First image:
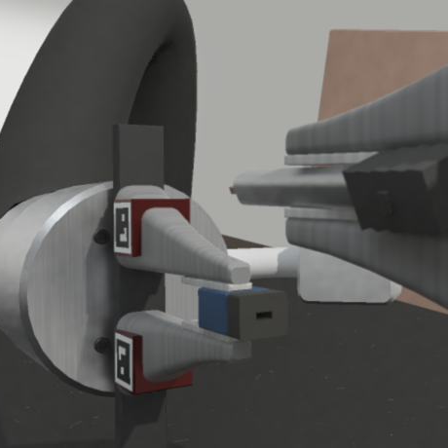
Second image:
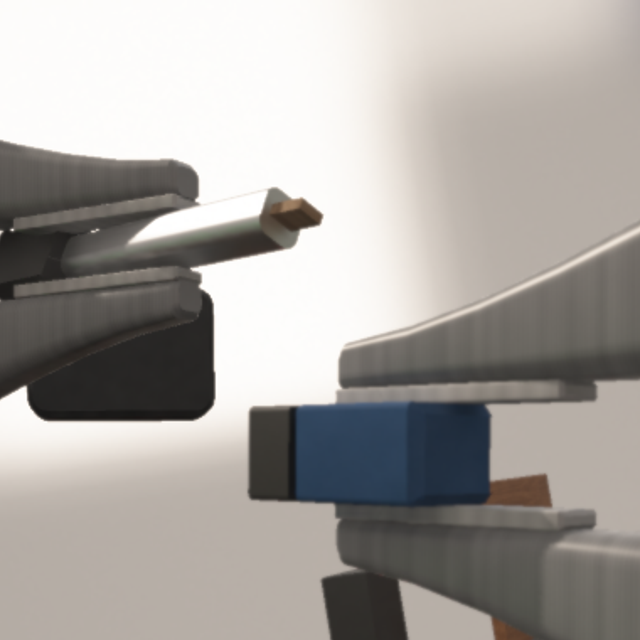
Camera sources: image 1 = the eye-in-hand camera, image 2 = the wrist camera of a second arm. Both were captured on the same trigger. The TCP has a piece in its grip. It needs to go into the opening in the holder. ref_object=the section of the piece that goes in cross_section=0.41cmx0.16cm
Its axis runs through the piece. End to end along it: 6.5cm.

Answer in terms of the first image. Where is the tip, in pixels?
(237,187)
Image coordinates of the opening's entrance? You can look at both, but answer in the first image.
(264,315)
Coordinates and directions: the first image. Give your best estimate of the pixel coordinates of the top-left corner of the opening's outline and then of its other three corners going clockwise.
(255,312), (272,310), (272,318), (256,320)
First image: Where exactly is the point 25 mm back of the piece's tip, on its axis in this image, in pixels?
(301,187)
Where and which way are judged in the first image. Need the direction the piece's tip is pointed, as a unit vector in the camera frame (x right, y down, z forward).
[-0.59, 0.00, 0.81]
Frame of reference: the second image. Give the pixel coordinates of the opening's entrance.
(291,453)
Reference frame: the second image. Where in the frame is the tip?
(312,211)
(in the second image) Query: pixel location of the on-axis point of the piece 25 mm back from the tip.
(180,240)
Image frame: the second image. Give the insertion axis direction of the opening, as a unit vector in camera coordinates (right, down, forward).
[0.75, 0.01, -0.66]
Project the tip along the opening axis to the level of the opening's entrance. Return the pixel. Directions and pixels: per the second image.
(357,203)
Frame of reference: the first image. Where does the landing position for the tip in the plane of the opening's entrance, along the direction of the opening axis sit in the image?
(221,188)
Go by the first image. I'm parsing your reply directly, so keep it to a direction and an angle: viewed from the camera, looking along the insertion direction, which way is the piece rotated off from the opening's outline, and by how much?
counterclockwise 23°
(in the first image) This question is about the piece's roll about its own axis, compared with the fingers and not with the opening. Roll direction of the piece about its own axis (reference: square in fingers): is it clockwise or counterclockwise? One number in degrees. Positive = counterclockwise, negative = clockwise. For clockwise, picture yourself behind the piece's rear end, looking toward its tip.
+23
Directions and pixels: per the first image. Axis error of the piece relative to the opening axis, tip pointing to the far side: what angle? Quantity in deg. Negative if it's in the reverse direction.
-1
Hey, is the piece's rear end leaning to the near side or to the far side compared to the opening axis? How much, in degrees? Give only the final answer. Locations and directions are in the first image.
1° to the far side
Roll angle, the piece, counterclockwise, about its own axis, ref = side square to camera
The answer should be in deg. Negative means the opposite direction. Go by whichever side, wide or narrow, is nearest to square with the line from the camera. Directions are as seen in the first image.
+23
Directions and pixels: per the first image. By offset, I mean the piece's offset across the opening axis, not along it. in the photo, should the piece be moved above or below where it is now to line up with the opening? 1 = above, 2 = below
2
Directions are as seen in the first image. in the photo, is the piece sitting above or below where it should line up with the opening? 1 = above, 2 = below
1
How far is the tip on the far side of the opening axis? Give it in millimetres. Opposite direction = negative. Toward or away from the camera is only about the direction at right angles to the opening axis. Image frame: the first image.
-14
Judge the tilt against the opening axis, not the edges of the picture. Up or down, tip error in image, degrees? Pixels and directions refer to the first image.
Up 2°
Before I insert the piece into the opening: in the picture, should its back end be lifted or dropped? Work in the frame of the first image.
Lifted
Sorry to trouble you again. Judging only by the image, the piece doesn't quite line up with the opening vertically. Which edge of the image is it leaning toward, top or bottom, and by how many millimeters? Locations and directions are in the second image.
Top, 28 mm
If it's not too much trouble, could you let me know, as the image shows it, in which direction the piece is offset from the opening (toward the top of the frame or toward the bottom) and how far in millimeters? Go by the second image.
Toward the top of the frame, 28 mm
